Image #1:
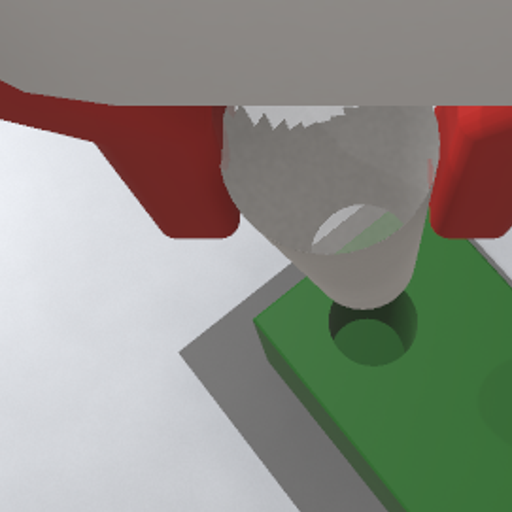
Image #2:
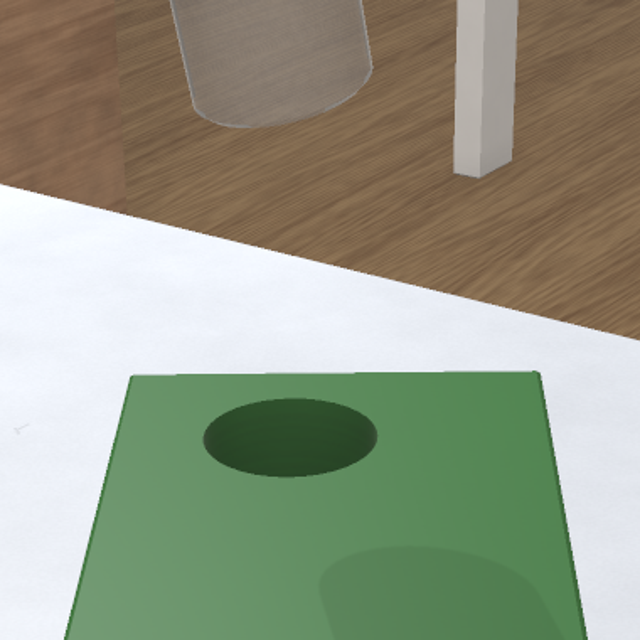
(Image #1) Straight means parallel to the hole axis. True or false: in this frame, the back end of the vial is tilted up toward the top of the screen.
False

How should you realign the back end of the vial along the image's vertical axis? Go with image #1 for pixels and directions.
Tilt it up

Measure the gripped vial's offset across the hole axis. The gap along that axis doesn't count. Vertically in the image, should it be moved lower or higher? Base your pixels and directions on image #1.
Lower

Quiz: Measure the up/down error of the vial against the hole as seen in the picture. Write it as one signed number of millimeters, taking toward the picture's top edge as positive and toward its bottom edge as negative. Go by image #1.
+4.2 mm

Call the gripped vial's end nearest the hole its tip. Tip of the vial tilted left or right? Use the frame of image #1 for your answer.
Right

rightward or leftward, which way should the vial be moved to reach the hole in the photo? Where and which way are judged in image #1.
rightward

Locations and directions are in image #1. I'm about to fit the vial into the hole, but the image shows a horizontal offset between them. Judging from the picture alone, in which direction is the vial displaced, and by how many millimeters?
Left, 3.8 mm.
